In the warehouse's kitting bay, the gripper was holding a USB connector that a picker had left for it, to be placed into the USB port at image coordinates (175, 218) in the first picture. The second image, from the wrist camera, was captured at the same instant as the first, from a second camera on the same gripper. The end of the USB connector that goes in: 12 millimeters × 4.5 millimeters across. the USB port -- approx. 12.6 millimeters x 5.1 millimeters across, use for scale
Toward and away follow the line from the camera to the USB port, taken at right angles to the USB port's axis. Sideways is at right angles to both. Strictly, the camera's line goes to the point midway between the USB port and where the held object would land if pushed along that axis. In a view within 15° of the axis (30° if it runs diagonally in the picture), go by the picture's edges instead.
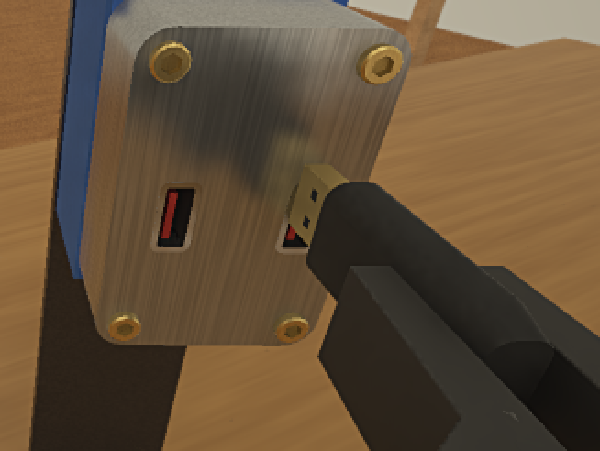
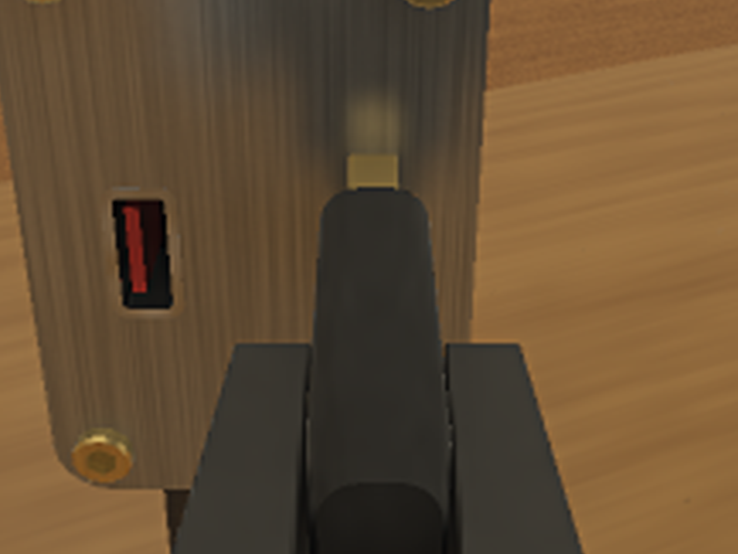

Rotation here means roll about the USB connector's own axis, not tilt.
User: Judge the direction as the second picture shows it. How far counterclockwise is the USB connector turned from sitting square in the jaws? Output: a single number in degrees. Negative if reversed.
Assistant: 0
